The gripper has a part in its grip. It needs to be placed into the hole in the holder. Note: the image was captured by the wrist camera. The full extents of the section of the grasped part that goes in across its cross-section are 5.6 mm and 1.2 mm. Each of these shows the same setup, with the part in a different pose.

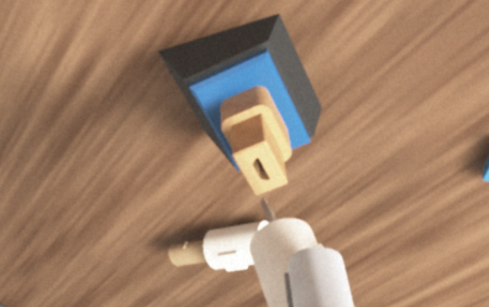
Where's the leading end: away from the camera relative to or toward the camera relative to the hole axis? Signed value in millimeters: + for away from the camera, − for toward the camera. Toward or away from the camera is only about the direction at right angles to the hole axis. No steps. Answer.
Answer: 2

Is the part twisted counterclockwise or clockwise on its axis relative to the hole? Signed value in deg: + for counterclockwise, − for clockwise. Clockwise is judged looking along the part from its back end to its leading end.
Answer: -1

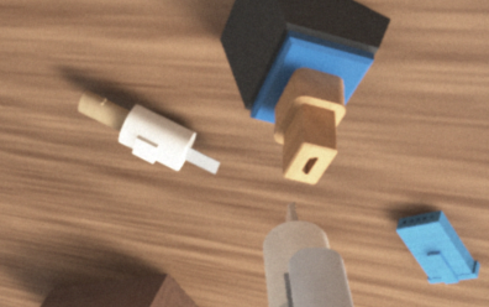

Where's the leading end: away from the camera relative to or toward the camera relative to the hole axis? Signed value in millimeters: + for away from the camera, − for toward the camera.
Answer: 0

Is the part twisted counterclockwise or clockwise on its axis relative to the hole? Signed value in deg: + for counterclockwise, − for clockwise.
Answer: 12

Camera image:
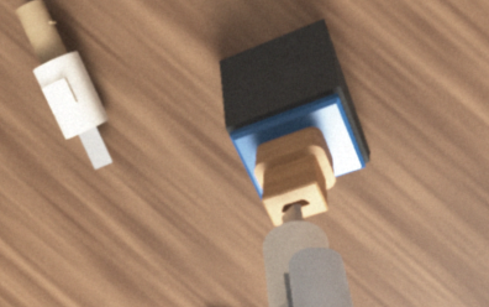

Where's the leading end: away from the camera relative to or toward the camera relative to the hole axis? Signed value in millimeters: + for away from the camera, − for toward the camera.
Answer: -1

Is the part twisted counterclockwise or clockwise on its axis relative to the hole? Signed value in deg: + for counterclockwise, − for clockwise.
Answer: 29

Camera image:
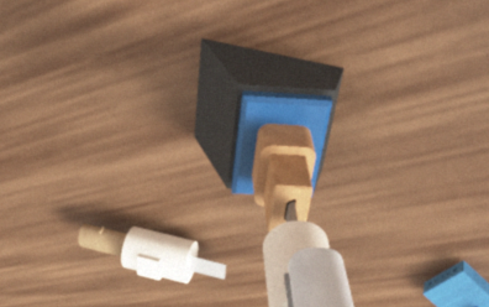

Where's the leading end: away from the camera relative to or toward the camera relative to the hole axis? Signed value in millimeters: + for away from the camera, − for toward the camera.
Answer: 0

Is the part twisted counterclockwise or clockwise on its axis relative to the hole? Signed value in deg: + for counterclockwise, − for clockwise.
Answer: 0

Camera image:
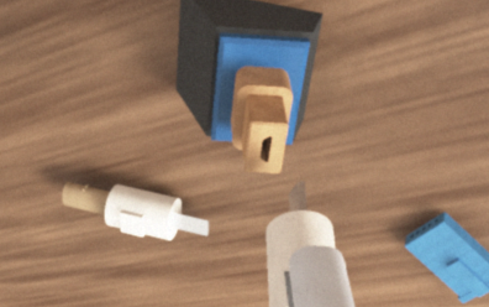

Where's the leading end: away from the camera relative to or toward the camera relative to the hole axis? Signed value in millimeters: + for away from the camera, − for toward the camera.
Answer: 5

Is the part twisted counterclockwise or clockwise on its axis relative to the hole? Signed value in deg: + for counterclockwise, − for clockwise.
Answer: -17

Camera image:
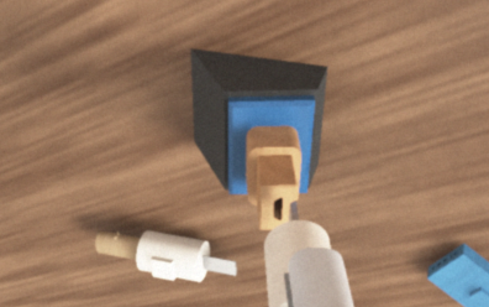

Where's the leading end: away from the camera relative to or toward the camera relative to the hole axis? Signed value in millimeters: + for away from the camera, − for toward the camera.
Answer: -4

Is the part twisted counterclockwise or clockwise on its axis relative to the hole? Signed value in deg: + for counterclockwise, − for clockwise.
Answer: -2

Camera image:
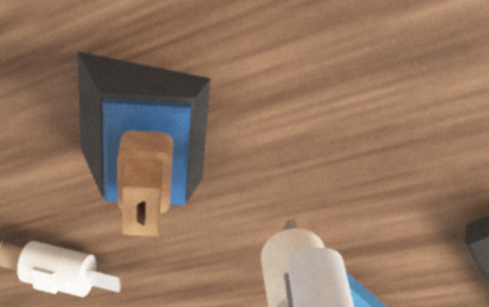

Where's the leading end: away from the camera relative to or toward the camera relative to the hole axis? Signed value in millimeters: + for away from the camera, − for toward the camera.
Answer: 3

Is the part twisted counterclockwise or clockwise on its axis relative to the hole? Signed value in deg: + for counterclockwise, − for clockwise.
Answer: -20

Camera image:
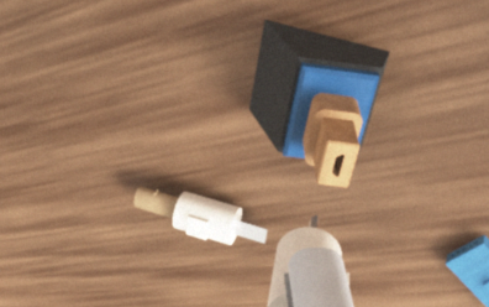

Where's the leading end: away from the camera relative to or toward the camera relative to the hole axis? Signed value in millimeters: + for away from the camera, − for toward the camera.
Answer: -3

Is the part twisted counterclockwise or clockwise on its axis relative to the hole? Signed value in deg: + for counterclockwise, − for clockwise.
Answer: -4
